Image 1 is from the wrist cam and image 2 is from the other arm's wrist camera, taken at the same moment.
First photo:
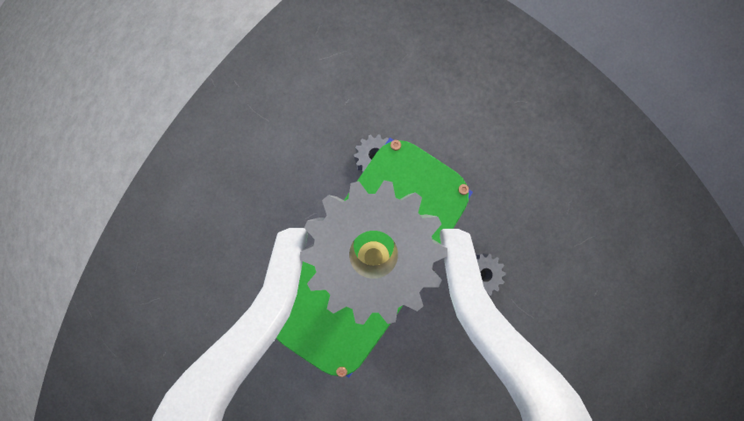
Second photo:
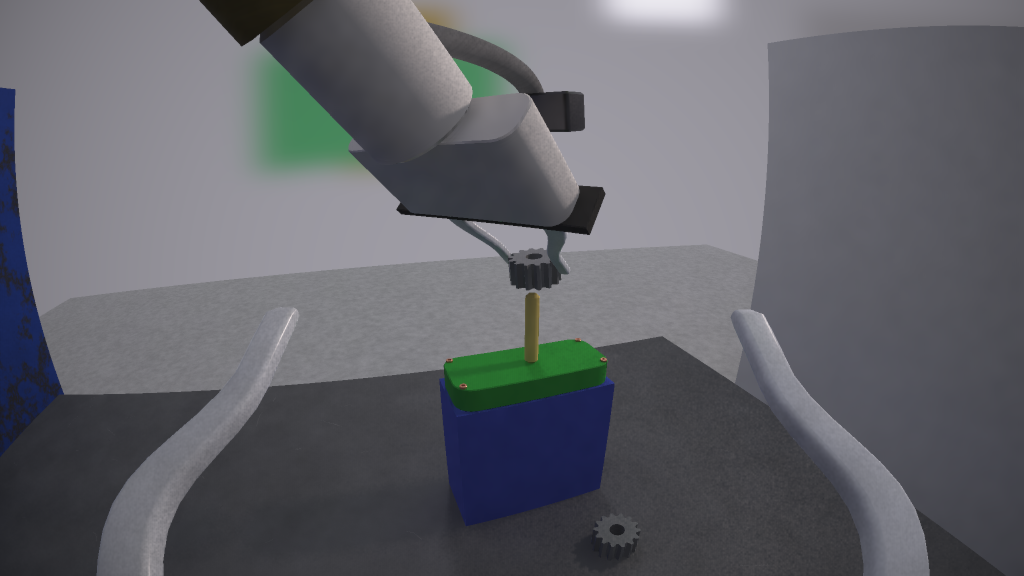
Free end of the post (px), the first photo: (373, 257)
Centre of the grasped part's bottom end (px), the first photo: (373, 245)
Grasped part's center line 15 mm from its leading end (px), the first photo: (373, 254)
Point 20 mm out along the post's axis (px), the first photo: (373, 258)
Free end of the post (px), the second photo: (532, 293)
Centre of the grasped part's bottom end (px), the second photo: (535, 280)
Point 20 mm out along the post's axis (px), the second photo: (533, 263)
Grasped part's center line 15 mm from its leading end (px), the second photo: (534, 258)
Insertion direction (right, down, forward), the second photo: [0.00, 0.96, 0.30]
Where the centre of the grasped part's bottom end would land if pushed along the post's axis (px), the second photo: (535, 292)
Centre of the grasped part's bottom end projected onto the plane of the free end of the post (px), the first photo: (373, 246)

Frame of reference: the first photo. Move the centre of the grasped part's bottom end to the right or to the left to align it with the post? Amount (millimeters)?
Left, 0.1 mm

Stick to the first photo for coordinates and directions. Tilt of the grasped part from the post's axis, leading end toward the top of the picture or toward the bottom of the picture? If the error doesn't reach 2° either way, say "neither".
Up

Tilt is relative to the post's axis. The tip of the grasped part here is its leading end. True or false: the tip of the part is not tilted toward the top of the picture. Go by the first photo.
False

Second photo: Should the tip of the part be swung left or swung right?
It should be swung left.

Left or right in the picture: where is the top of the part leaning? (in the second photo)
Left

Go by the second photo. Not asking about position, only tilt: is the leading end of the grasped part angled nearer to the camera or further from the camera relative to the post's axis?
Further
